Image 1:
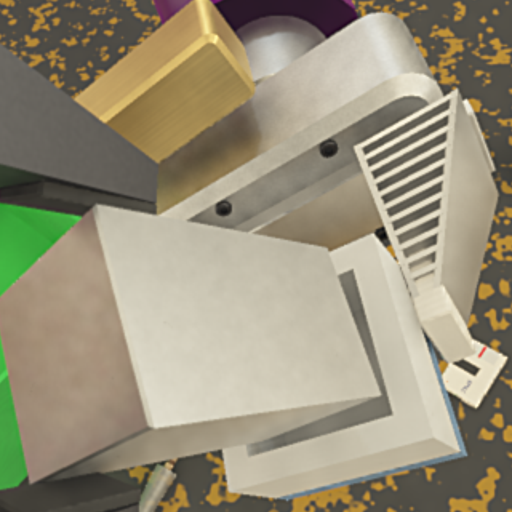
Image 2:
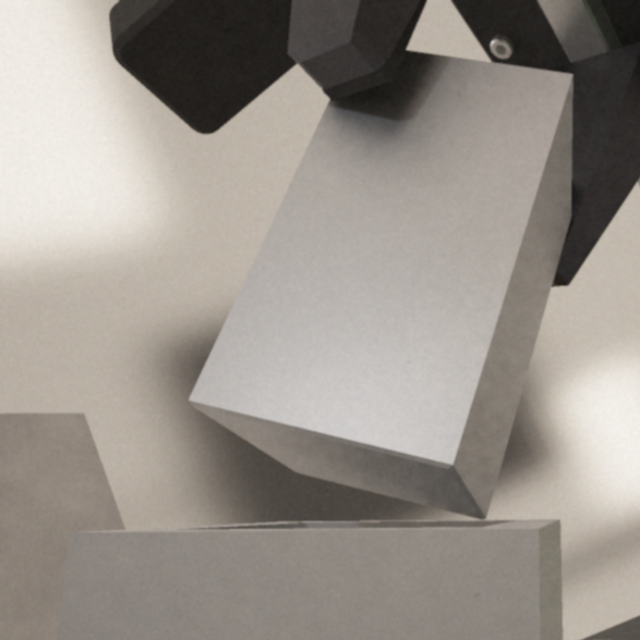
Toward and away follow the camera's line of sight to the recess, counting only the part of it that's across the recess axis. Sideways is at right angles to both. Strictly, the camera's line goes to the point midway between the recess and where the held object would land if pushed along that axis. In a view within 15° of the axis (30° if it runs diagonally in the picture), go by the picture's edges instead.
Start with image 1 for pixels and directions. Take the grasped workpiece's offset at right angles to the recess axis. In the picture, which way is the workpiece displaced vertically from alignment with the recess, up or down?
Up
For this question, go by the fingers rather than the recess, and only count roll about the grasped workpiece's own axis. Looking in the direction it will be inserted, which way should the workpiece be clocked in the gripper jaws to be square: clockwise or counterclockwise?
Clockwise
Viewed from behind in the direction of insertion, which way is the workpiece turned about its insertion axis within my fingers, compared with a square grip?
Anticlockwise
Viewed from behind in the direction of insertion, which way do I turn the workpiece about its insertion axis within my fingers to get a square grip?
Clockwise
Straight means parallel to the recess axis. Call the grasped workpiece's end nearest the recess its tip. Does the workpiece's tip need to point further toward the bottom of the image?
Yes
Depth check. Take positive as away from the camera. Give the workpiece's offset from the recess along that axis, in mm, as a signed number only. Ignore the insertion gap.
-0.9
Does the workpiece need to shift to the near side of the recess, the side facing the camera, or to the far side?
far
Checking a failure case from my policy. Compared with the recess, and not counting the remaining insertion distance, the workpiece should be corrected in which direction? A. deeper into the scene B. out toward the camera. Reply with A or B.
A
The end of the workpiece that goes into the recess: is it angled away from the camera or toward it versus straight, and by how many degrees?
Toward the camera, 1.8°
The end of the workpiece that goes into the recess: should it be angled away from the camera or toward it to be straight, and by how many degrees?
Away from the camera, 1.8°
